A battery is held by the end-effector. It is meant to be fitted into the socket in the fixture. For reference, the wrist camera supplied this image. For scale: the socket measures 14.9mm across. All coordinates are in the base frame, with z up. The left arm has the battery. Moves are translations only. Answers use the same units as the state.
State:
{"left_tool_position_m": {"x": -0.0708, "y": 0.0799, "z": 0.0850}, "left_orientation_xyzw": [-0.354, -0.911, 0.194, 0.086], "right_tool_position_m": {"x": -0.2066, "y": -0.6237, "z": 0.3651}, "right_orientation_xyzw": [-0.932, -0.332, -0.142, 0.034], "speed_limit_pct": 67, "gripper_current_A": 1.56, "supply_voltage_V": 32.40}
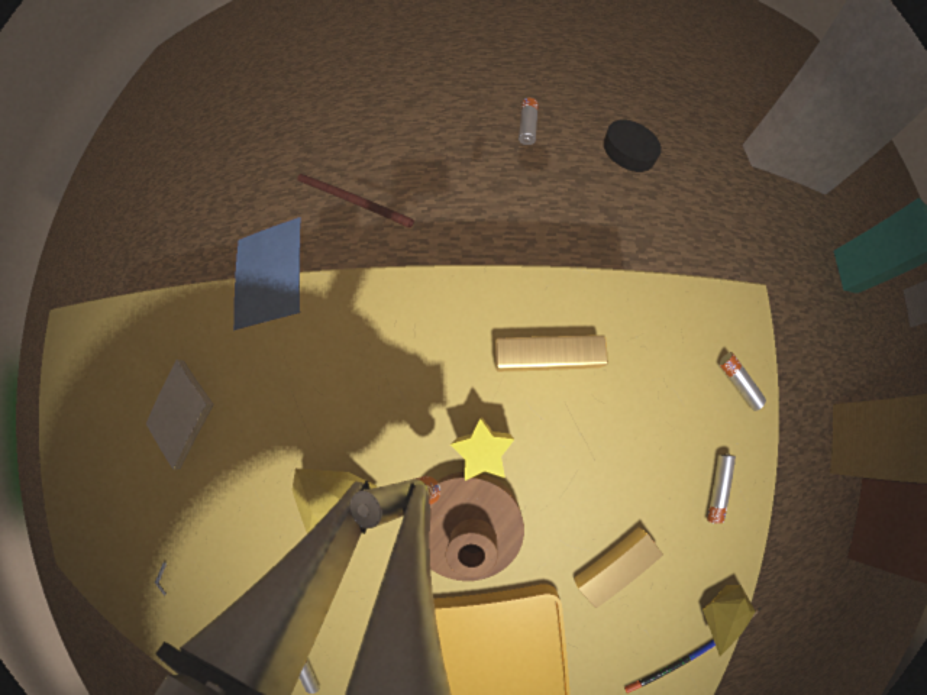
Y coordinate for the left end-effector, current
0.0799
